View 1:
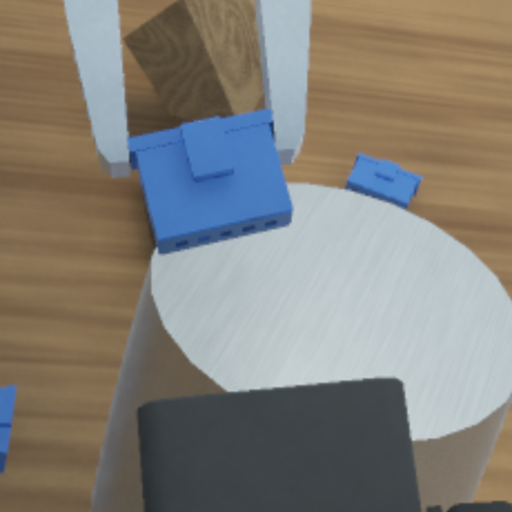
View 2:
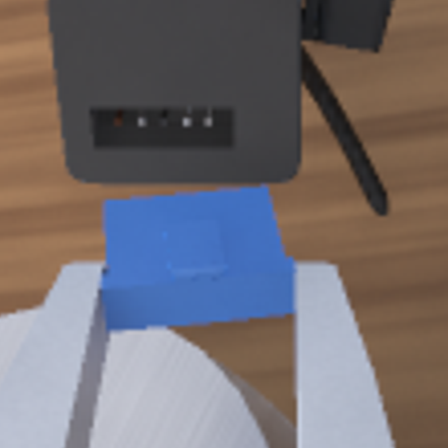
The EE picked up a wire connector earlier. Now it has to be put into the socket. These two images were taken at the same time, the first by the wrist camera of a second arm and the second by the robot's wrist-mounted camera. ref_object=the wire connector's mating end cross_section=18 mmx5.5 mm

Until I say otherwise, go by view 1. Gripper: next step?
Swing the wire connector's back end 9° right, pivoting on its leading end. Shift the wire connector 4.4 mm right and 6.3 mm away from the camera. Then guide it straight in.

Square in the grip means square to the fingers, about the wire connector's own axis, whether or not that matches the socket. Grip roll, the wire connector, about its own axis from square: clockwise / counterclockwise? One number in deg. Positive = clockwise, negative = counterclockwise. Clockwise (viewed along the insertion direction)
0

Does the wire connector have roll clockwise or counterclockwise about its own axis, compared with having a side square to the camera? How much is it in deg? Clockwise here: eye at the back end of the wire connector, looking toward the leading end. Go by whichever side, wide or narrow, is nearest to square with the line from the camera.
Counterclockwise, 7°
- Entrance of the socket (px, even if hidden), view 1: (281, 429)
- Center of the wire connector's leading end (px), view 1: (226, 233)
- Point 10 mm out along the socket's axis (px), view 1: (273, 354)
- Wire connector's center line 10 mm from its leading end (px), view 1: (208, 165)
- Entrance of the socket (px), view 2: (162, 128)
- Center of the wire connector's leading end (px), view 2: (186, 211)
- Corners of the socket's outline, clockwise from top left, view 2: (89, 108), (233, 108), (235, 147), (93, 147)
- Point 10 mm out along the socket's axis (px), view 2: (156, 173)
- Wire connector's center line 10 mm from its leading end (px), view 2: (195, 270)
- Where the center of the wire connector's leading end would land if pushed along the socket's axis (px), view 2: (197, 89)
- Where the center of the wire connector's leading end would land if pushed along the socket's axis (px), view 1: (245, 421)

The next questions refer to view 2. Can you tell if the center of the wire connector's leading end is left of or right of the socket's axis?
Right

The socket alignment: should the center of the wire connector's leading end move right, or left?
Left
